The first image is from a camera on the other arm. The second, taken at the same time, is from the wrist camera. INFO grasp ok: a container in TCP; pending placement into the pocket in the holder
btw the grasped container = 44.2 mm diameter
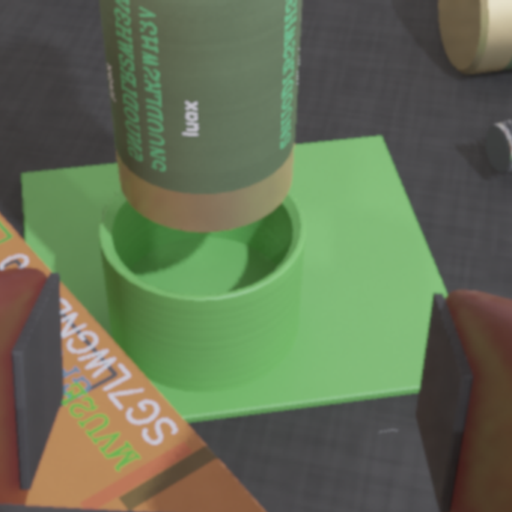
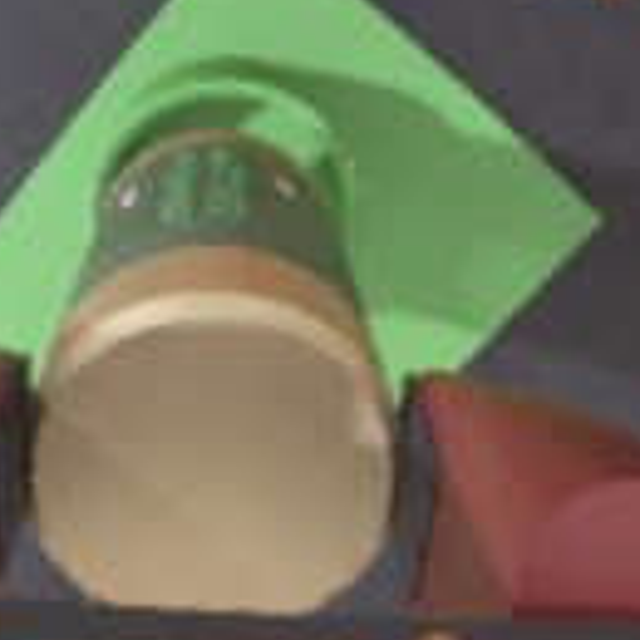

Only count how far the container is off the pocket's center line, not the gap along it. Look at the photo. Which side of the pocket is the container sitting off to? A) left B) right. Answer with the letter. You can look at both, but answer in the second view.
A
